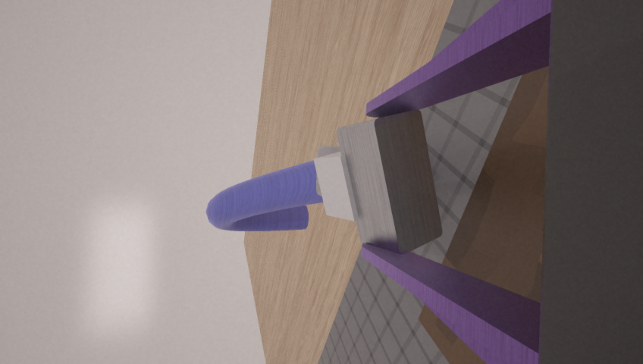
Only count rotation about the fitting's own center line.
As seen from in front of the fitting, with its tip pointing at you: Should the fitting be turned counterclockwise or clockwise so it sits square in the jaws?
counterclockwise
